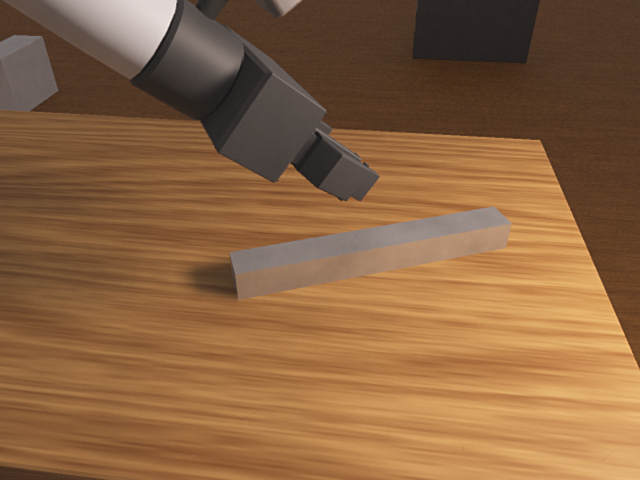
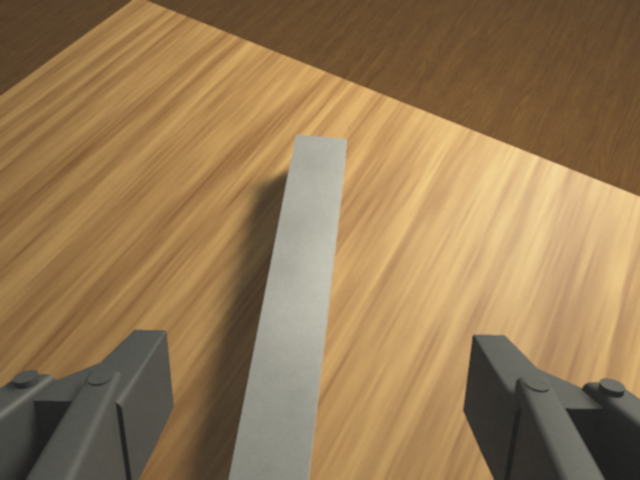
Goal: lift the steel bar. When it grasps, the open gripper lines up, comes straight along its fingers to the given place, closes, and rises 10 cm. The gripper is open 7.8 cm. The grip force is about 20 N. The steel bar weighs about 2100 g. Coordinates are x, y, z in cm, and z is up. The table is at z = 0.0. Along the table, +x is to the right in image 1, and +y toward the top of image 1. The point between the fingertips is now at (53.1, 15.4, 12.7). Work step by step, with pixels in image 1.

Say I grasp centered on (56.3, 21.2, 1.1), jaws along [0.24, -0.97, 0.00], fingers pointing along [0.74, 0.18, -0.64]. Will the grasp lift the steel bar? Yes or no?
Open fingertips: (358, 215) and (382, 260)
Their height above the table: 1.1 cm
Way in: a finger hits the steel bar at (343, 254).
Answer: No
